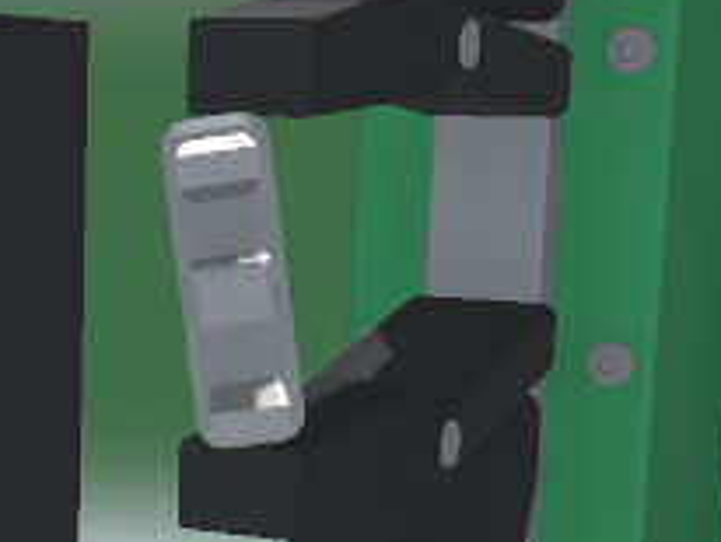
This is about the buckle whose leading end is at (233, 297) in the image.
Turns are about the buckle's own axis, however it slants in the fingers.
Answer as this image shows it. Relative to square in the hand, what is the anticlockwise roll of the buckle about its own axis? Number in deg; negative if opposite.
8.8
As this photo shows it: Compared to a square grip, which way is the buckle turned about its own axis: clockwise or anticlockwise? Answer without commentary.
Anticlockwise
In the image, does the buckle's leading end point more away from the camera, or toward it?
Toward
